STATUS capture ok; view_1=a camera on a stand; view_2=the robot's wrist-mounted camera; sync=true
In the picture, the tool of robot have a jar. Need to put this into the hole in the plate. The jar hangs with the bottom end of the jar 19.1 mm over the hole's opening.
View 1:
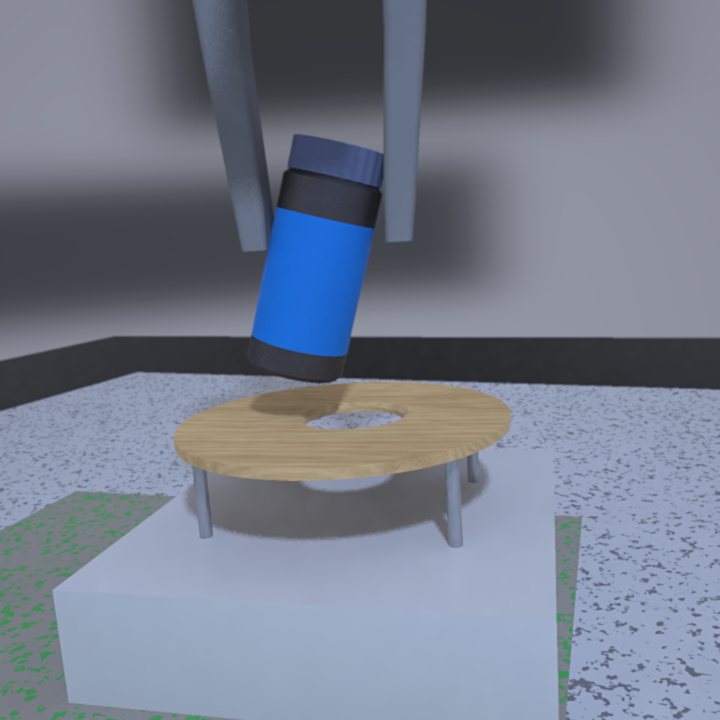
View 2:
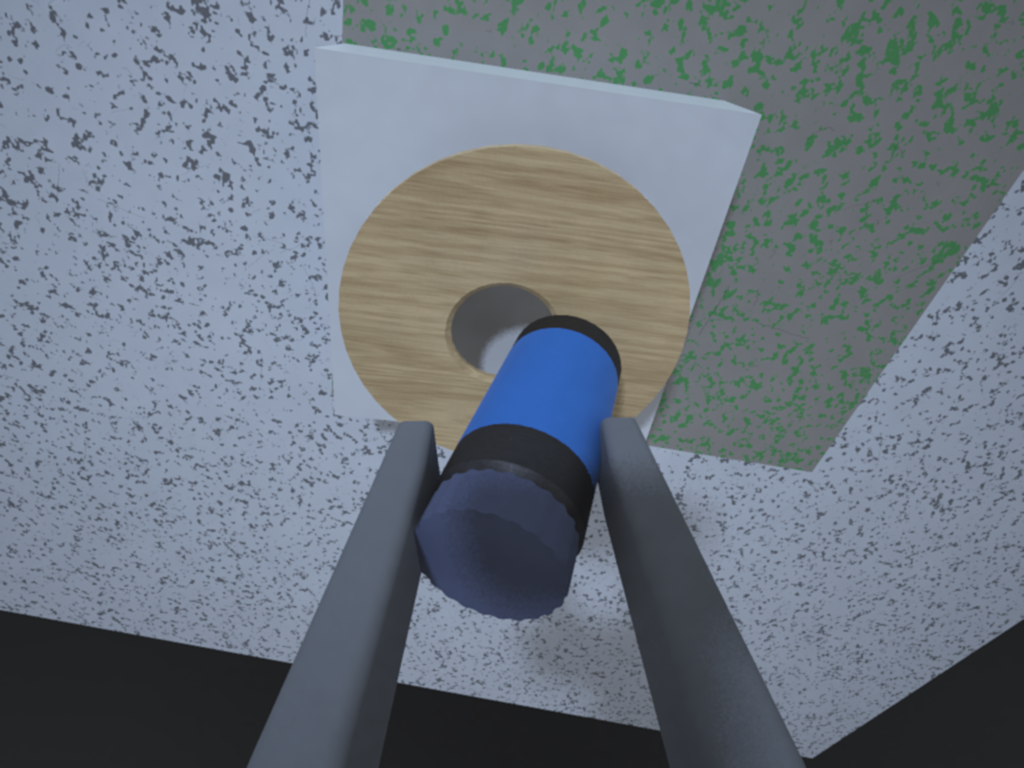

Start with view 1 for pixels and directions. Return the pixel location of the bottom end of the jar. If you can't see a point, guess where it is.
(293, 370)
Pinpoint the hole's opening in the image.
(353, 414)
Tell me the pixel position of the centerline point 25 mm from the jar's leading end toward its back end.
(306, 308)
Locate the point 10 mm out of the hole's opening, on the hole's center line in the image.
(351, 389)
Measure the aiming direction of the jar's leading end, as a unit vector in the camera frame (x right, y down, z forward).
[-0.22, 0.96, 0.19]
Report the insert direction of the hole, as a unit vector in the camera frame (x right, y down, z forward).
[0.07, 0.98, 0.17]
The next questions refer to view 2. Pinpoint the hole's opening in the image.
(503, 336)
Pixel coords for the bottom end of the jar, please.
(566, 361)
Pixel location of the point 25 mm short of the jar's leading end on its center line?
(550, 402)
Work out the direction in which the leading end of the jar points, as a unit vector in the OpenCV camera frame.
[0.29, -0.53, 0.80]
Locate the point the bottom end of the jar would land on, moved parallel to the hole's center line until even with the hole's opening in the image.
(562, 334)
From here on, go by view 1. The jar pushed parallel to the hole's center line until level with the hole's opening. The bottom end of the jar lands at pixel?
(297, 417)
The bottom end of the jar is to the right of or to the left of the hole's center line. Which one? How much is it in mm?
22.2 mm left
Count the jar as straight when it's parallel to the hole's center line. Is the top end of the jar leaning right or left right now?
Right
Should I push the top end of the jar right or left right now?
Left
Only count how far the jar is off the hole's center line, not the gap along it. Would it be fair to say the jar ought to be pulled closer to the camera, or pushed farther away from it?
pulled
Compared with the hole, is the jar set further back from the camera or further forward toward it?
Further back
